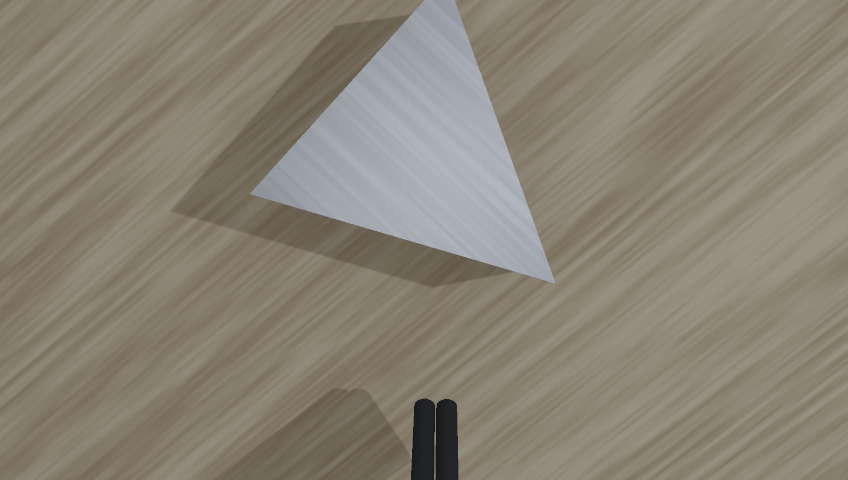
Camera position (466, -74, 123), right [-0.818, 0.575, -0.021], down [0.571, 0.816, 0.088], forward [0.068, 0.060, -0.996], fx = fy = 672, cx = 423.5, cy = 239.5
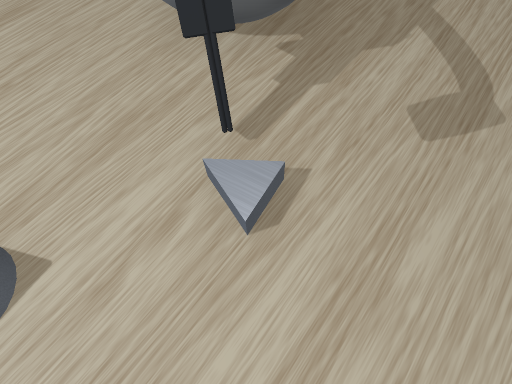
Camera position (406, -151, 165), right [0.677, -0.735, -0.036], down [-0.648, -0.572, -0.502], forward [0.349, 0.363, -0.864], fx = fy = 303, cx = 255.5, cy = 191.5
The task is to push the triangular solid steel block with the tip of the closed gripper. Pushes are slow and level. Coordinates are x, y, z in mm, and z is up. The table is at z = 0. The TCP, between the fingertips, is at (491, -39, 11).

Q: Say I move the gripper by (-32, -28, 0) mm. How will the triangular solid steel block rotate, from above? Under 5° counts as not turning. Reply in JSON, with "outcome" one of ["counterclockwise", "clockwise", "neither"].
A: {"outcome": "counterclockwise"}

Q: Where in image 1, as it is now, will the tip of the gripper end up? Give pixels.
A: (496, 189)

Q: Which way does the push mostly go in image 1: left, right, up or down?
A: up

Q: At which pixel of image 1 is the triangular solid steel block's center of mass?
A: (418, 155)

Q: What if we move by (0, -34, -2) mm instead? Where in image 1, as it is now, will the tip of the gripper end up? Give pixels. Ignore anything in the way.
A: (322, 271)

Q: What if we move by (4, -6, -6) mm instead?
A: (399, 405)
